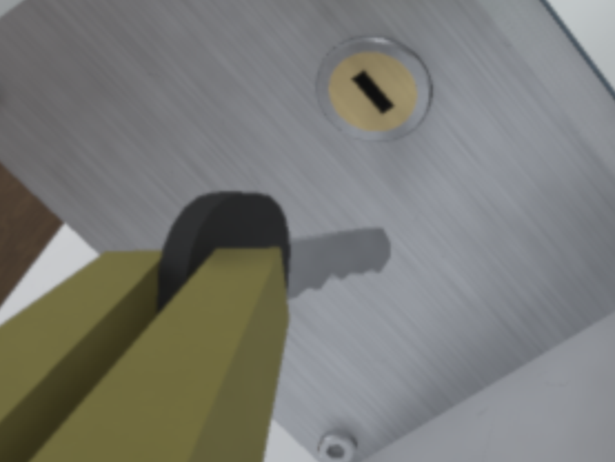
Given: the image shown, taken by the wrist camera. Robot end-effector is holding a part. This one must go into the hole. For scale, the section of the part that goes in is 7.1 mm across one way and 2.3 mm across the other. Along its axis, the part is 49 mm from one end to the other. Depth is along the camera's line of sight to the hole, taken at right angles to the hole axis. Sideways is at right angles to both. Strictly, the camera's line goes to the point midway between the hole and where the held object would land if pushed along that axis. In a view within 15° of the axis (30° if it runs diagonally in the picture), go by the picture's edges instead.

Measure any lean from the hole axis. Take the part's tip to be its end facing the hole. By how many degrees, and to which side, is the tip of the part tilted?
24° to the right
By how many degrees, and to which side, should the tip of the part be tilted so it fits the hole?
24° to the left
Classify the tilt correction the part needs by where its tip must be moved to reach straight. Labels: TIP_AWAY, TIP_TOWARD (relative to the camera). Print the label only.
TIP_TOWARD
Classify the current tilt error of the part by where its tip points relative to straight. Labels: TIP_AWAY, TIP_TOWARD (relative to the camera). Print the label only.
TIP_AWAY
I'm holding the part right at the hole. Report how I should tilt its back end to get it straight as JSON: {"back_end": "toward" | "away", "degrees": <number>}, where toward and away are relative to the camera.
{"back_end": "away", "degrees": 20}
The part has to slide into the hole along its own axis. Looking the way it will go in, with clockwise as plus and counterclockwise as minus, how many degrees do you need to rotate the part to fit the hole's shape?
-34°
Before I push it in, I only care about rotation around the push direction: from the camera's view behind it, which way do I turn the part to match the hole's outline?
Counterclockwise
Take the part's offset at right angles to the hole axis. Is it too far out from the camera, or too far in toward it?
Too far out from the camera, 18.9 mm.
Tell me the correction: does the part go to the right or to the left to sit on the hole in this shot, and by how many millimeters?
To the left, 10.2 millimeters
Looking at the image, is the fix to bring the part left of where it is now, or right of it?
The fix is to bring it left.
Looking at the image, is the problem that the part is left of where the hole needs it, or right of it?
It's right of it.
